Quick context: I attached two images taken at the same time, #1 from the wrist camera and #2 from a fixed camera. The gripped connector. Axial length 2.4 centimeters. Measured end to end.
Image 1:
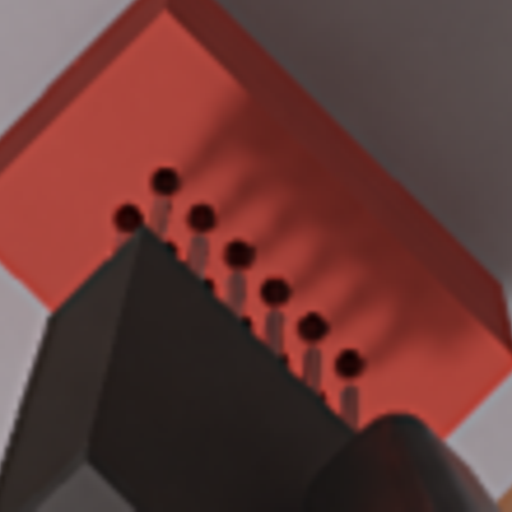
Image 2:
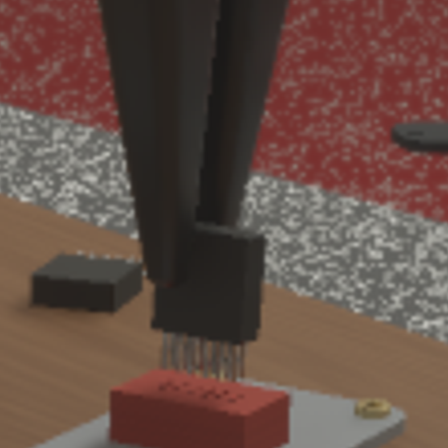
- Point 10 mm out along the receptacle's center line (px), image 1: [234, 394]
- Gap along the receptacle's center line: 0.003 m
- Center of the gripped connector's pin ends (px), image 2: [201, 374]
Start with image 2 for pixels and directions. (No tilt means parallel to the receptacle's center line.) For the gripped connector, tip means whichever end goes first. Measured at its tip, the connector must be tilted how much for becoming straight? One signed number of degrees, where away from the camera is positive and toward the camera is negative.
+4°
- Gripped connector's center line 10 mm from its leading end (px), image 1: [220, 439]
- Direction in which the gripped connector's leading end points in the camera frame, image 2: [-0.11, 0.98, 0.14]
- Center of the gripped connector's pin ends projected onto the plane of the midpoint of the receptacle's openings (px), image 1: [238, 292]
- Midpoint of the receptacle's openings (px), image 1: [239, 291]
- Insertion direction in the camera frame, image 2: [-0.09, 0.97, 0.21]
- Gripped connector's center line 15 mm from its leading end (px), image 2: [208, 283]
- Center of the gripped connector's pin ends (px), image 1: [237, 318]
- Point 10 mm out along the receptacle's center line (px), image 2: [203, 331]
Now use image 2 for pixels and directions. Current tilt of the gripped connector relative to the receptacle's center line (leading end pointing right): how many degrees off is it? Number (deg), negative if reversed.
-2
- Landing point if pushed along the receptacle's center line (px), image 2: [201, 390]
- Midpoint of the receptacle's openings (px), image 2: [201, 390]
